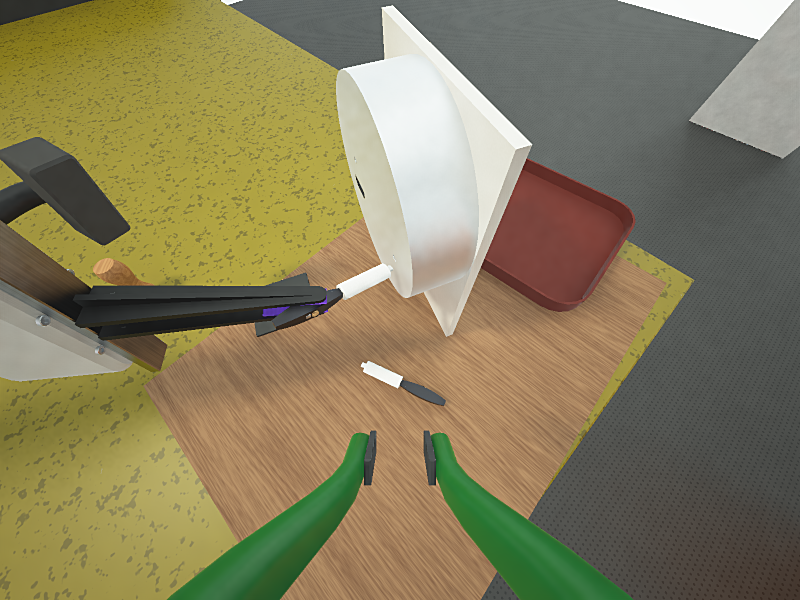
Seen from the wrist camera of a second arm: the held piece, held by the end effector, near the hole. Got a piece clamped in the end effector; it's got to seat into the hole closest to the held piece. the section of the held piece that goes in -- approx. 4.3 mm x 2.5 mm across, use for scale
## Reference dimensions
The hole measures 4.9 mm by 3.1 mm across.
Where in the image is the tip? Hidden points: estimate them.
(391, 267)

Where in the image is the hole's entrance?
(394, 258)

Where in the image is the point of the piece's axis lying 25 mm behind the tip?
(361, 282)

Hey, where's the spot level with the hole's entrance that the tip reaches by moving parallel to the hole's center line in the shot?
(394, 266)

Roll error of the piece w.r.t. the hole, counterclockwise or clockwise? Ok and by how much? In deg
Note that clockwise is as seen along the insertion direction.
Can't tell exactly from this view: probably between 54 degrees clockwise and 21 degrees counterclockwise. A closer look or another angle would help.

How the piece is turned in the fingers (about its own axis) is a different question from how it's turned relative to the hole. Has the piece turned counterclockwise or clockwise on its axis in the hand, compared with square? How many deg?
Can't tell exactly from this view: somewhere between 36 degrees clockwise and 39 degrees counterclockwise. I'd look again from closer, or from another side.

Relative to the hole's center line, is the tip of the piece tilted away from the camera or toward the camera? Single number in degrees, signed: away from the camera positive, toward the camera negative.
21

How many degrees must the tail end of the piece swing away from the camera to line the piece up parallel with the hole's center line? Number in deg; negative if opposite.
21

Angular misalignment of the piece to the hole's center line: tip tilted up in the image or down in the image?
up

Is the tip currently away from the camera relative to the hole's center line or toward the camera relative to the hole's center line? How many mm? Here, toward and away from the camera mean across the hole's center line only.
Unclear from this view: somewhere between 3 mm away and 18 mm away. I'd look again from closer, or from another side.
